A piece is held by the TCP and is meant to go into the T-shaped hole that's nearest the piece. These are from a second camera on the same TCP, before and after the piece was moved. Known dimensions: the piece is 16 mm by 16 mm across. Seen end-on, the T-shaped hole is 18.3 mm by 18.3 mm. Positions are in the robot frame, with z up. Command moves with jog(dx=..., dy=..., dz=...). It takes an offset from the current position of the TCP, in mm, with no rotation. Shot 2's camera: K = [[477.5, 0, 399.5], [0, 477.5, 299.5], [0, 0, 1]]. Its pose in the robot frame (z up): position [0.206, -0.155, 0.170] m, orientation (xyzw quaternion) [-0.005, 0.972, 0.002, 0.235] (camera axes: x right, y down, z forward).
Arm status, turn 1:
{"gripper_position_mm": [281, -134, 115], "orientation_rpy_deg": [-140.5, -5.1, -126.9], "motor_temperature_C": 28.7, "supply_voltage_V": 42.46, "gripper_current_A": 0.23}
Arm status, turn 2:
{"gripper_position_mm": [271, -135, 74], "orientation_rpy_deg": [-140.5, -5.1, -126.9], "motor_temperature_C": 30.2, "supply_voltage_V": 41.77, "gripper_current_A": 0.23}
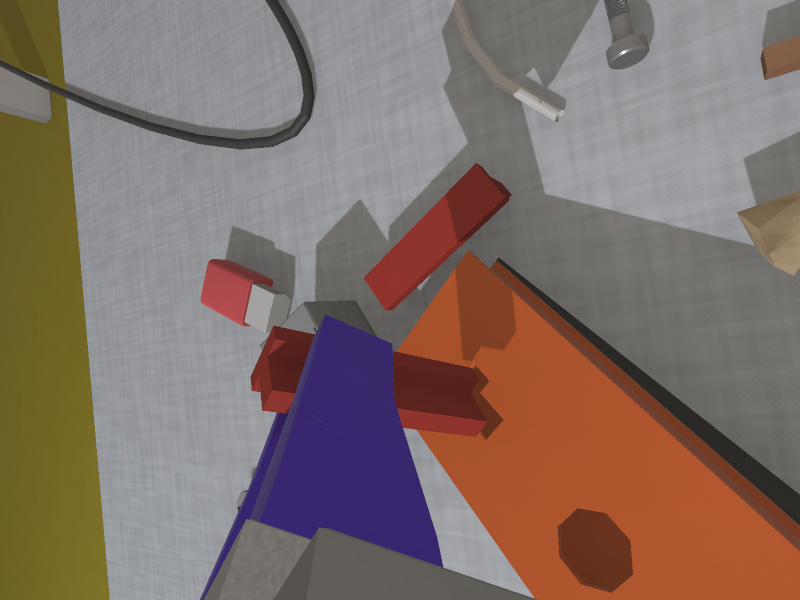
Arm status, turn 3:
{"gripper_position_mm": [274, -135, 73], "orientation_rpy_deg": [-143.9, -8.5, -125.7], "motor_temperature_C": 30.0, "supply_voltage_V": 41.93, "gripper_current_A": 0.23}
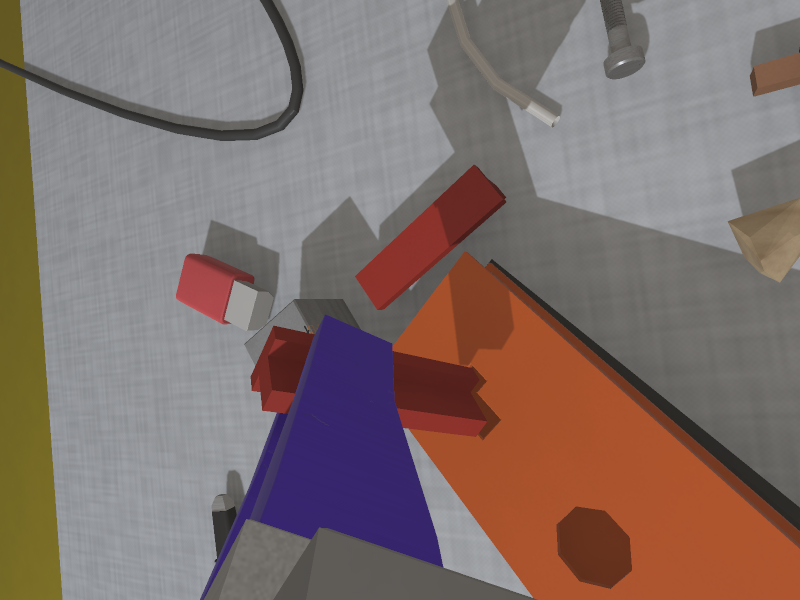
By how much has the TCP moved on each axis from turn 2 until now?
[3, 0, -1]

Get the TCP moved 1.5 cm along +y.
jog(dx=0, dy=15, dz=0)
